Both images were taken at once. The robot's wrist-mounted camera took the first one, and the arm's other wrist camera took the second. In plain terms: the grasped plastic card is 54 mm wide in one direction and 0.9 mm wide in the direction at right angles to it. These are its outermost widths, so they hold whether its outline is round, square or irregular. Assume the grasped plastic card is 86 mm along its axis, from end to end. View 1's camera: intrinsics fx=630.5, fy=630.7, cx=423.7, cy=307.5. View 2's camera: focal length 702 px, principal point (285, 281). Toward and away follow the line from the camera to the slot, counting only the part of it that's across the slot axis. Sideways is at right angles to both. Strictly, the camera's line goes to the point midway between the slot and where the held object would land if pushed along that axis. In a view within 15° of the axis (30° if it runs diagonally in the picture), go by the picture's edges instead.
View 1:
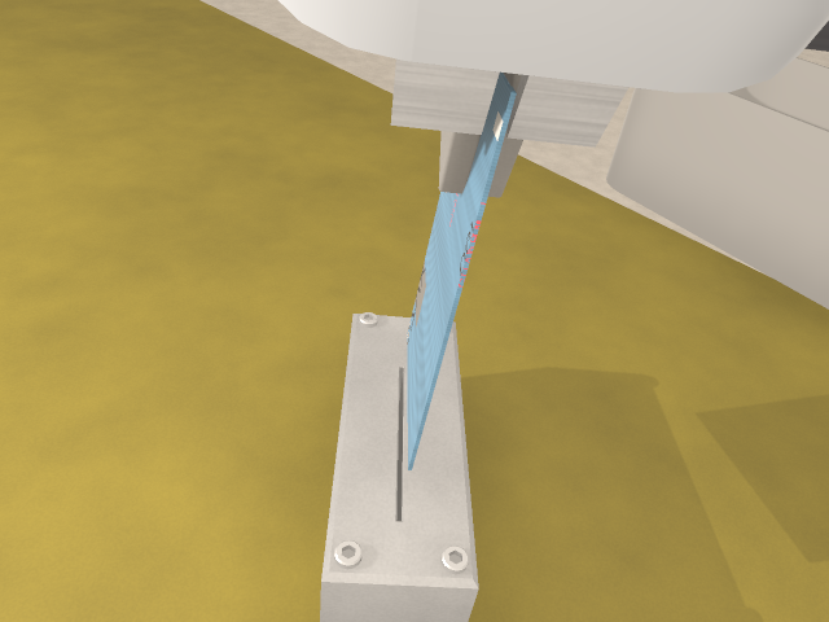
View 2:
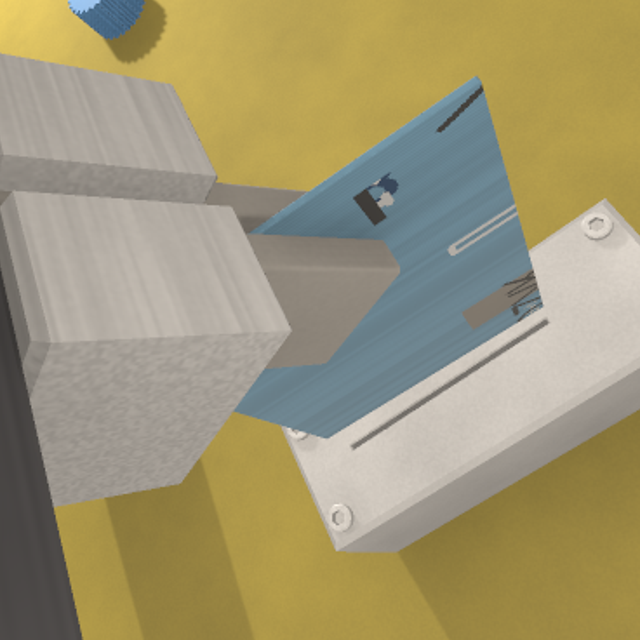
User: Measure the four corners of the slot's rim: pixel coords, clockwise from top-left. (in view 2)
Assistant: (354, 442), (541, 321), (544, 325), (356, 447)
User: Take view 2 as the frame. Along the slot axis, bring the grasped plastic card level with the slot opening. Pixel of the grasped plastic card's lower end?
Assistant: (452, 386)
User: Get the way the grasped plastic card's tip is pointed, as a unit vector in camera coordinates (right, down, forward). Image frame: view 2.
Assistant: [0.39, 0.30, 0.87]
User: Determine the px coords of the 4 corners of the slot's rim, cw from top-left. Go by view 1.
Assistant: (400, 369), (403, 369), (401, 516), (396, 516)
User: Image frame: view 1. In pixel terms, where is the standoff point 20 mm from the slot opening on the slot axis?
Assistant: (408, 382)
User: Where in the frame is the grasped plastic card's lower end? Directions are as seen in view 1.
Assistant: (409, 394)
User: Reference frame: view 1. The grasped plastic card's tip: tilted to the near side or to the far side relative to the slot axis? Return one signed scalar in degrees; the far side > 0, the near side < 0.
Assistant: -6
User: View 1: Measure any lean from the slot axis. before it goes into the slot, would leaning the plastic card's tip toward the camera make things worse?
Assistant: yes
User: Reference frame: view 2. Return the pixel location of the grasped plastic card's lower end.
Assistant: (430, 373)
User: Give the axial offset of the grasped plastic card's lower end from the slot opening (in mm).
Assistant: 14
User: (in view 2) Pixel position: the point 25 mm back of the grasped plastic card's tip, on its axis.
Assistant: (401, 348)
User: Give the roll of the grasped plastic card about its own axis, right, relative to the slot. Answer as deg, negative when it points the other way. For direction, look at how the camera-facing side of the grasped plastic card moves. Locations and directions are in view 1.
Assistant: 0
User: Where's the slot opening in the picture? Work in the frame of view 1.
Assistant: (400, 434)
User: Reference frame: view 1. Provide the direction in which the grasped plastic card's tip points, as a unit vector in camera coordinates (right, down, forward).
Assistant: [-0.20, 0.83, 0.52]
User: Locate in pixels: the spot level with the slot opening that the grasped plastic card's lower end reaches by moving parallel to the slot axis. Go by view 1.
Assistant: (403, 430)
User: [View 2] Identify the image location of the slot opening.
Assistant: (445, 386)
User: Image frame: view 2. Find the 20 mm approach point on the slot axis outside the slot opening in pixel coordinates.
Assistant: (414, 368)
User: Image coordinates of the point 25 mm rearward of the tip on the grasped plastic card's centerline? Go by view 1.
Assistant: (428, 316)
